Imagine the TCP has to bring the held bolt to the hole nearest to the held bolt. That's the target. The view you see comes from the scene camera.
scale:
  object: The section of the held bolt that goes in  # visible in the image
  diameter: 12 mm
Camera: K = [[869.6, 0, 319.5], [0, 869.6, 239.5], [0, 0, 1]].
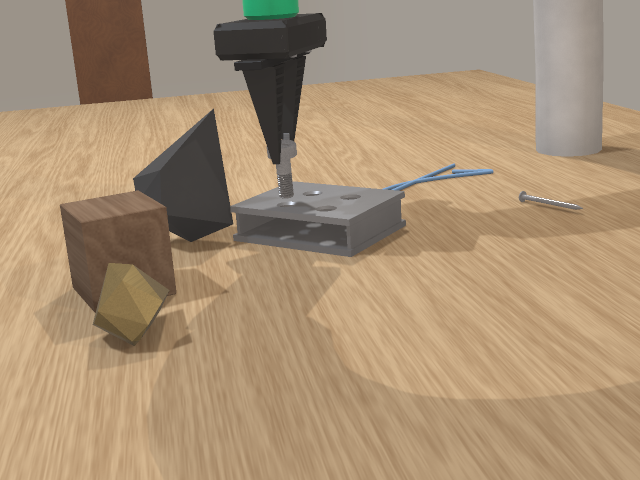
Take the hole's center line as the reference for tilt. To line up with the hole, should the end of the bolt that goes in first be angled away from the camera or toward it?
toward
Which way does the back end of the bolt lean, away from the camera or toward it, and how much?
Toward the camera, 9 degrees.
